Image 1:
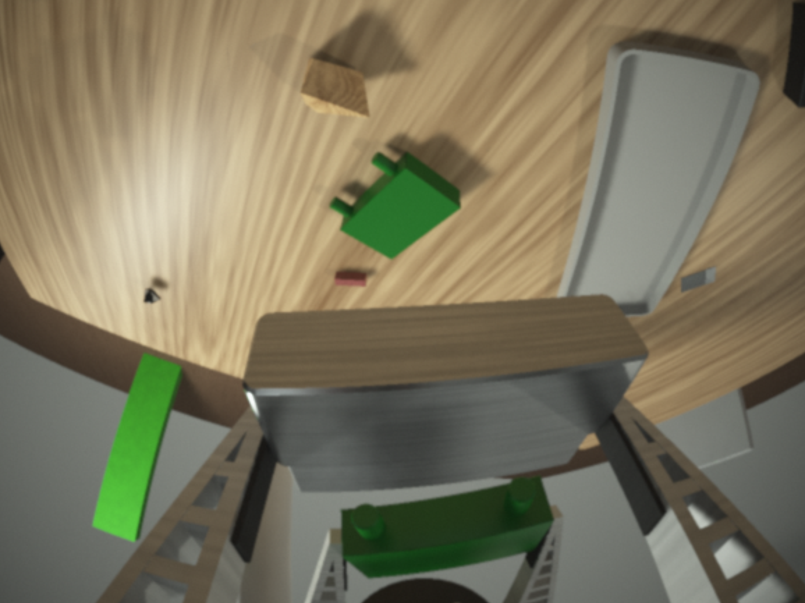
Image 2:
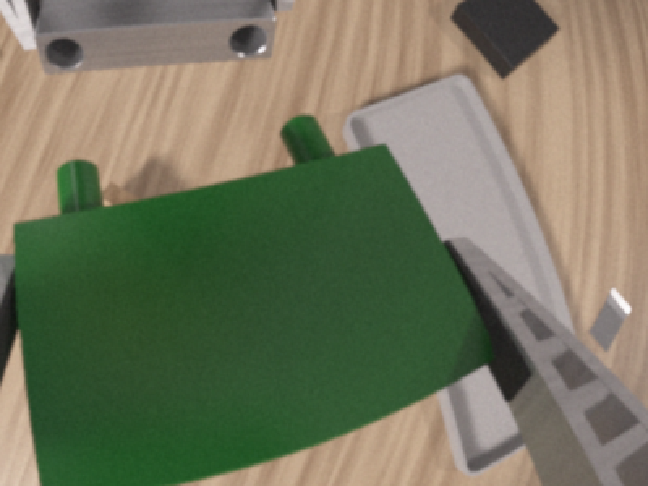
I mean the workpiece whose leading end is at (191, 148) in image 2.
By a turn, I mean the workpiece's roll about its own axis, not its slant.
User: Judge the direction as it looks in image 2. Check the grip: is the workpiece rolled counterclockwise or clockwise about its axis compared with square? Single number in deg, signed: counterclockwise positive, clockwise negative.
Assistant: 0.1
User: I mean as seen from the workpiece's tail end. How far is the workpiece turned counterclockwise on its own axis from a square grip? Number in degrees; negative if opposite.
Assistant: 0.1
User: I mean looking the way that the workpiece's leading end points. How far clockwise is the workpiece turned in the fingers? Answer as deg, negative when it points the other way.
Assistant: -0.1
